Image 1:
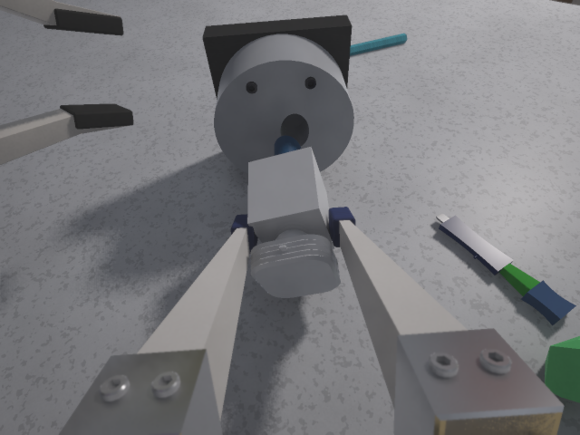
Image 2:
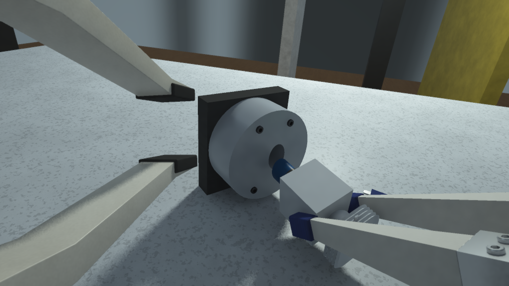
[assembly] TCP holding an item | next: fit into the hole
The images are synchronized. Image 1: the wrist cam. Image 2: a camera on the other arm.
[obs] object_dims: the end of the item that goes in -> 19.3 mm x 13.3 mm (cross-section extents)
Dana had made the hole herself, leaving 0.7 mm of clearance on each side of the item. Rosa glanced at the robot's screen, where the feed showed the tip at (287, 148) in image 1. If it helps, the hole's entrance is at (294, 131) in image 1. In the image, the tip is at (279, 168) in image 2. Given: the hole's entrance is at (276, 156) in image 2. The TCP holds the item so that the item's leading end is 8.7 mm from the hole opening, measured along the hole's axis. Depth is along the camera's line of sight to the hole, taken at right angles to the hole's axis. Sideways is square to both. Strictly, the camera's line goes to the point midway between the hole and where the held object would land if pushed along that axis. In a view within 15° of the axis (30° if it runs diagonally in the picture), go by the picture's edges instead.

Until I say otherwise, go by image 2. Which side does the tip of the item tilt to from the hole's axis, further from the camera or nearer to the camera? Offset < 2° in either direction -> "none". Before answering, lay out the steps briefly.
If it were straight, the item would be seen about 51° from end-on
It's seen about 56° from end-on
Its tail end leans 56 - 51 = 5° further from the camera, so its tip points nearer to the camera
So: nearer
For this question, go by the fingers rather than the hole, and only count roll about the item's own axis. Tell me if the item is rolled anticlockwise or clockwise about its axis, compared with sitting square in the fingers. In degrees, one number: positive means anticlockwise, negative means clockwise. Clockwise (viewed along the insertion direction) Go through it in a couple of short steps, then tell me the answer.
Across its tip, its midline runs from (271, 172) to (286, 164)
Square in the fingers, that would run from (272, 170) to (285, 166)
So it's rolled about 14° anticlockwise
So: 14
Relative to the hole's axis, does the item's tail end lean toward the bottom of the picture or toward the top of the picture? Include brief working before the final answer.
Tip at (279, 168)
50 mm back along its center line: (330, 217)
If it were straight, that would be at (332, 208)
The difference has a component of 8.6 px toward the bottom of the picture
At about 1.69 px/mm, that's 8.6 / 1.69 = 5.1 mm
Its tail end leans asin(5.1 / 50) = 6° that way, so its tip points toward the top of the picture
So: down
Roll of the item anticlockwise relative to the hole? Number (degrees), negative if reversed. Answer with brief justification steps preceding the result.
Across its tip, its midline runs from (271, 172) to (286, 164)
Matched to the hole, that would run from (272, 170) to (285, 166)
So it's rolled about 14° anticlockwise
So: 14
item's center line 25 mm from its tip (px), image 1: (290, 187)
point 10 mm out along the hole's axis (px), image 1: (296, 143)
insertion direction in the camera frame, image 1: [-0.05, -0.75, 0.66]
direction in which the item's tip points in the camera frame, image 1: [-0.06, -0.83, 0.56]
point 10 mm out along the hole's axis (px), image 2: (285, 163)
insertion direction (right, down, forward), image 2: [-0.57, -0.41, 0.71]
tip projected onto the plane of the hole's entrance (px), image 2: (271, 162)
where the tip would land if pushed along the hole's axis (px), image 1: (287, 138)
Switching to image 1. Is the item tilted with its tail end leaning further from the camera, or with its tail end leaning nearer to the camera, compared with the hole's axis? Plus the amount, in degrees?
8° further
